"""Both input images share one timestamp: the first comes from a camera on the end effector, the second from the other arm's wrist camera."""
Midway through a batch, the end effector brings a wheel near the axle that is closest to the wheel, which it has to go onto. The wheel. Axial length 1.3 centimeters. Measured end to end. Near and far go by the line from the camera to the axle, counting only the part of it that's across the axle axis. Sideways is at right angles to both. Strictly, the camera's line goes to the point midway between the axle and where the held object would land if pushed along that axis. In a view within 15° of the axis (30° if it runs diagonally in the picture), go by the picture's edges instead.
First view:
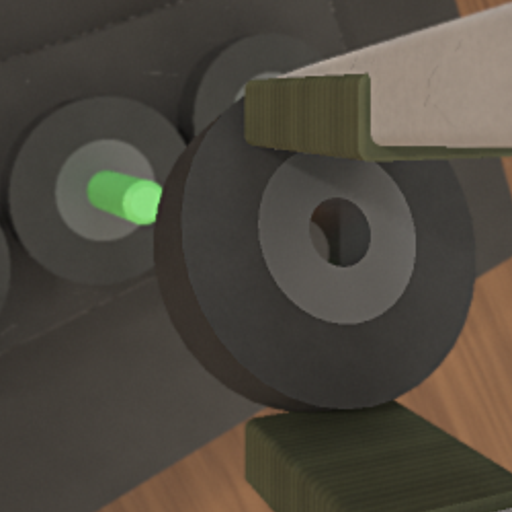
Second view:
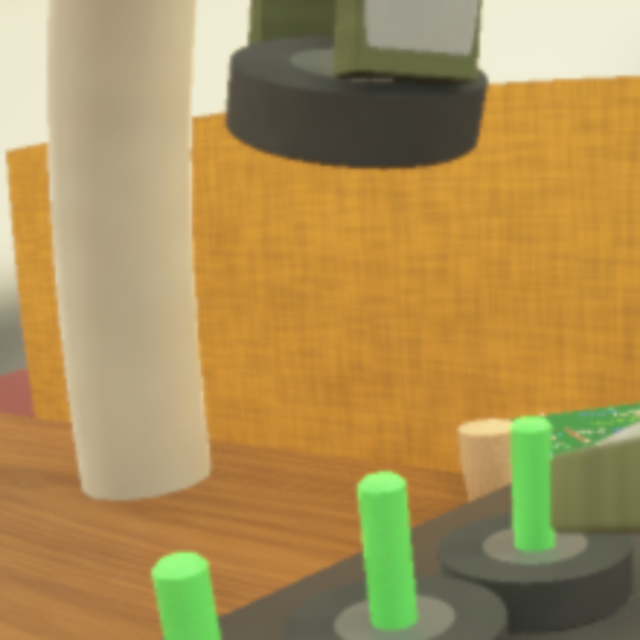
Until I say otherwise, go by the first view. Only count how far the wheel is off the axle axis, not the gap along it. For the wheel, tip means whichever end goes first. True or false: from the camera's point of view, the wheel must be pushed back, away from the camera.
False

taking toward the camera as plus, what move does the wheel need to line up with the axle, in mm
+1.7 mm

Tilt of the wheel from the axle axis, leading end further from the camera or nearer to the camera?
further

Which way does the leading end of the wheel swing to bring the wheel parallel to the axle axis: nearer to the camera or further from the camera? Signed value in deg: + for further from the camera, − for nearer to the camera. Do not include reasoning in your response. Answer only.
-7.5

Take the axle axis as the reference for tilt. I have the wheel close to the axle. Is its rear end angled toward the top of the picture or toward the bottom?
Top
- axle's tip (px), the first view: x=146, y=203
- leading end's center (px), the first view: x=300, y=249
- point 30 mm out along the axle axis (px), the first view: x=197, y=219
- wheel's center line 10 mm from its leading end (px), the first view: x=331, y=235
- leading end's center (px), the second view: x=351, y=130
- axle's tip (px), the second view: x=381, y=478
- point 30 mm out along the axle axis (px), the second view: x=369, y=327
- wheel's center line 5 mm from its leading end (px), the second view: x=354, y=104
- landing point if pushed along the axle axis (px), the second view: x=372, y=479
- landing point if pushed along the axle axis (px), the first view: x=154, y=203

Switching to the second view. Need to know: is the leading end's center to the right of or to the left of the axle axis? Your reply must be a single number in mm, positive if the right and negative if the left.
-1.6

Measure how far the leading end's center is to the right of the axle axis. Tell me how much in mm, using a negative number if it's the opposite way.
-1.6
